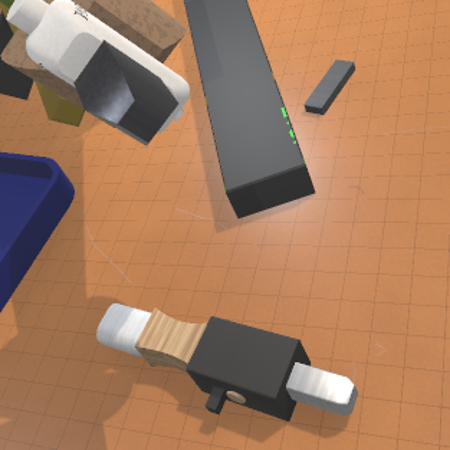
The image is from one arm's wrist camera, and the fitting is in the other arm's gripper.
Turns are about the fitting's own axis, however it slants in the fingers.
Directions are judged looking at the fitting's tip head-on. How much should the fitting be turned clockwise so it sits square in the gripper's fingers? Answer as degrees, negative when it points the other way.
-16
